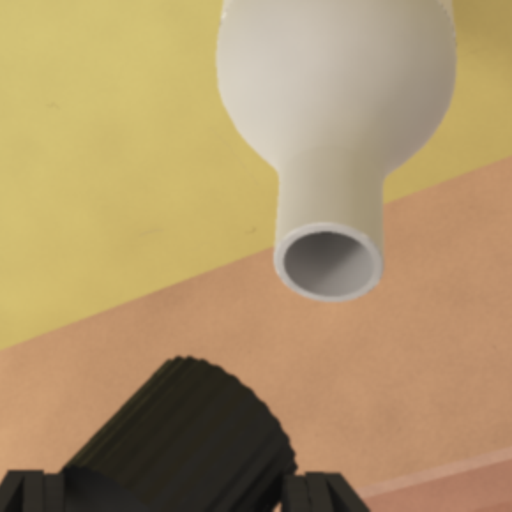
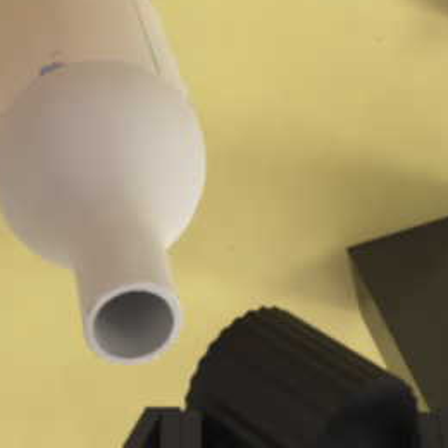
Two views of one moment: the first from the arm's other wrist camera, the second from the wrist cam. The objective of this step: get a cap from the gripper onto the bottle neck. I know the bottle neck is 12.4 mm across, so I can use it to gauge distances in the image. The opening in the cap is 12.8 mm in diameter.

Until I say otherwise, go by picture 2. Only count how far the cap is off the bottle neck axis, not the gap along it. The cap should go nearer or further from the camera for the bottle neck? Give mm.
Further, 3.6 mm.
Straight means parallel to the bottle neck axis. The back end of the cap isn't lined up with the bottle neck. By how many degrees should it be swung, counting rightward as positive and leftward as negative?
-31°
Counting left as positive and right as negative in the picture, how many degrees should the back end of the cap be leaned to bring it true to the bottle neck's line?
31°
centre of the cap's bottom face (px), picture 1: (225, 425)
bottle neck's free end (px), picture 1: (328, 264)
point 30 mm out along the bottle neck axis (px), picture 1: (322, 489)
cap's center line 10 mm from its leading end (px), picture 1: (167, 491)
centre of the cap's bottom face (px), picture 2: (245, 384)
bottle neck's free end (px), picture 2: (133, 325)
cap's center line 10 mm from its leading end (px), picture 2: (311, 429)
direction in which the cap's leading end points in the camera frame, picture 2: [-0.66, -0.21, 0.72]
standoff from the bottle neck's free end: 19.8 mm
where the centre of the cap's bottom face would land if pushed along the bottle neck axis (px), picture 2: (210, 276)
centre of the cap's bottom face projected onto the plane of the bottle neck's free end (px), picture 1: (239, 288)
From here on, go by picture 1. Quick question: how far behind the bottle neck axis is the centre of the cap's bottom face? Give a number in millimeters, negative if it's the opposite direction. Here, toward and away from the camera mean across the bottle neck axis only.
5.4
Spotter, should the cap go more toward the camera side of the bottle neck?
Yes
